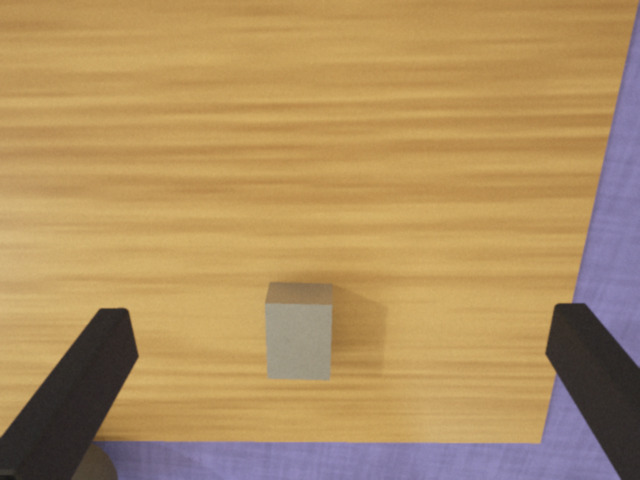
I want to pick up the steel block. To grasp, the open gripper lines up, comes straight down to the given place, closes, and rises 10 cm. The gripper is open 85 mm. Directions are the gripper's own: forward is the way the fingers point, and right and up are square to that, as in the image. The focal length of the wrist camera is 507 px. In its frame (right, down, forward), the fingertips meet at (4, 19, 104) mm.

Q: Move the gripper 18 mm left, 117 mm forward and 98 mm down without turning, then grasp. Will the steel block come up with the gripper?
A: Yes.

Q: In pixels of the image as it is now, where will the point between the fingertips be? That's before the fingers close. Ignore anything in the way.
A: (303, 358)

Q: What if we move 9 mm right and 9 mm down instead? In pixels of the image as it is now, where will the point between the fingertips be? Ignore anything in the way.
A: (382, 367)

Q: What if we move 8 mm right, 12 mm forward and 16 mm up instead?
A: (373, 234)
